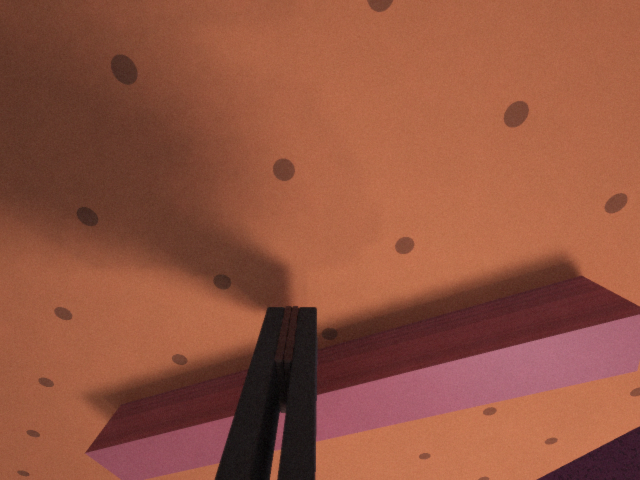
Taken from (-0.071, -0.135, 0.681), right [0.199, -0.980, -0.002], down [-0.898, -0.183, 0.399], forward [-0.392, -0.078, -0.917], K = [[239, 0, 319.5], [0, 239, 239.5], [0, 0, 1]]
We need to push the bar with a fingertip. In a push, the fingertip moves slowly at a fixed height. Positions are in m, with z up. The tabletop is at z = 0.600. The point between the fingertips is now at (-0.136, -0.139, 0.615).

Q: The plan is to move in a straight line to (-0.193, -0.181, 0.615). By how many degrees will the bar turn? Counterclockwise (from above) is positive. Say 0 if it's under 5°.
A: -21

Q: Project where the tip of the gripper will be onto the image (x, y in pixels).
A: (363, 435)
